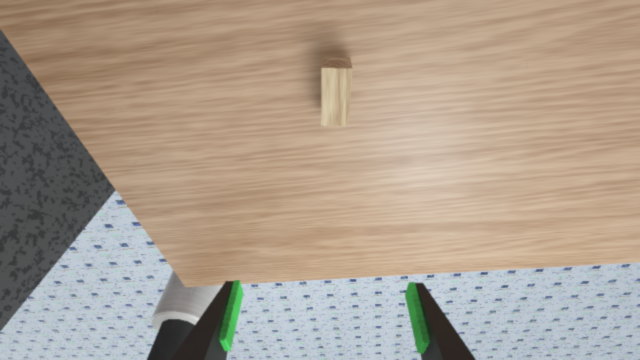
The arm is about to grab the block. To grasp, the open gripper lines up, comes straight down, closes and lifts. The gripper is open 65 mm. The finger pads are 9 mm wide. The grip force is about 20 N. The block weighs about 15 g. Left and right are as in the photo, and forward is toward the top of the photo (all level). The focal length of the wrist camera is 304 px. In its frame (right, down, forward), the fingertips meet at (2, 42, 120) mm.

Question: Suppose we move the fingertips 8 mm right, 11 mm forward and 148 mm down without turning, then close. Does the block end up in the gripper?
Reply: No
